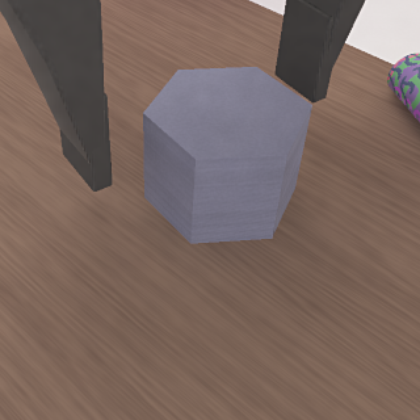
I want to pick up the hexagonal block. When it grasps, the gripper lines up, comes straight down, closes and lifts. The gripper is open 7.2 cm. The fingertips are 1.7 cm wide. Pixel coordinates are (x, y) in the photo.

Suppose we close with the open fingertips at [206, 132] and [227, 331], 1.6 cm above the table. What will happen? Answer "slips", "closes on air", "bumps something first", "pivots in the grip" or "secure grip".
bumps something first
